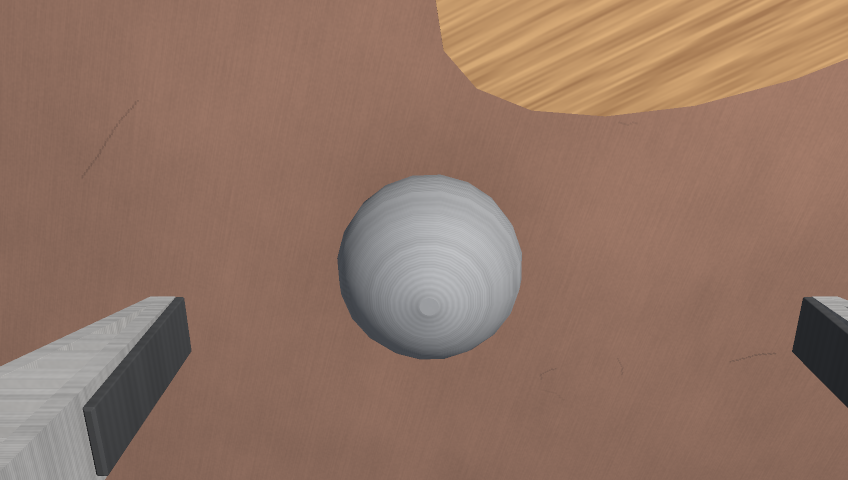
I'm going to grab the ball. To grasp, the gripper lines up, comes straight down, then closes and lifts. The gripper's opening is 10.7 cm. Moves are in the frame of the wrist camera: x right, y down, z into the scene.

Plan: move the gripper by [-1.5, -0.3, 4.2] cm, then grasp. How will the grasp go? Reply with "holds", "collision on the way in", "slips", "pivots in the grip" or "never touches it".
holds
